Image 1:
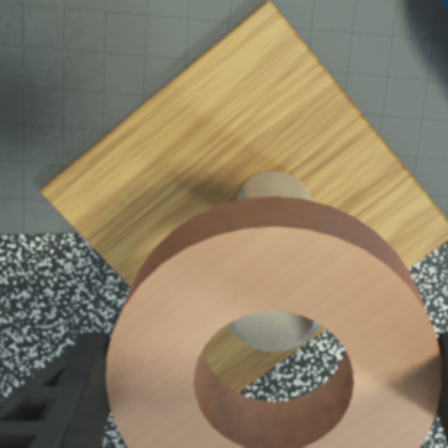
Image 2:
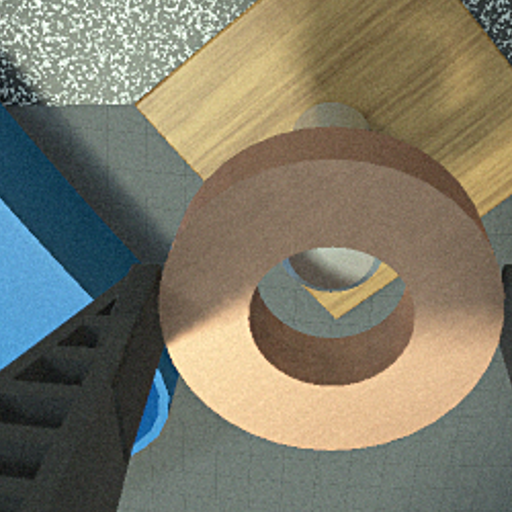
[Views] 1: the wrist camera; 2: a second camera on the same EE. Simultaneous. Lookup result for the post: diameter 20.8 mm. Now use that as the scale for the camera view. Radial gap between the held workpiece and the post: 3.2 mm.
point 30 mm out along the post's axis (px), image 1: (274, 397)
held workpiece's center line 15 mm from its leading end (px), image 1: (273, 383)
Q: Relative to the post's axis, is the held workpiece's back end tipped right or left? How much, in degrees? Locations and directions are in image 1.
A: 0°
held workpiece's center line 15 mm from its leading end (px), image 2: (331, 320)
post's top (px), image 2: (331, 250)
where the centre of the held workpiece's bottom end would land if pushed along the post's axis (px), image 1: (273, 312)
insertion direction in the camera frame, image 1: [0.00, -0.28, 0.96]
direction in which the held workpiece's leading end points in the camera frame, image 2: [0.00, -0.28, 0.96]
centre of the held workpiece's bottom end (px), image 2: (331, 275)
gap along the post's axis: 10 mm
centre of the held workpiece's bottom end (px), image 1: (273, 338)
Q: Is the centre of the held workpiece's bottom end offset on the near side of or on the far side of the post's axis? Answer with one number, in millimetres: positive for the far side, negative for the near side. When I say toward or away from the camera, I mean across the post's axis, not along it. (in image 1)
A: 0
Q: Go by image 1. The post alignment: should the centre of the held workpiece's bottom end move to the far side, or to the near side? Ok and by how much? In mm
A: 0 mm
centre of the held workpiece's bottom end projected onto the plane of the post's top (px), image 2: (331, 248)
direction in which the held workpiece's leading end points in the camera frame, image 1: [0.00, -0.28, 0.96]
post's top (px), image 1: (274, 310)
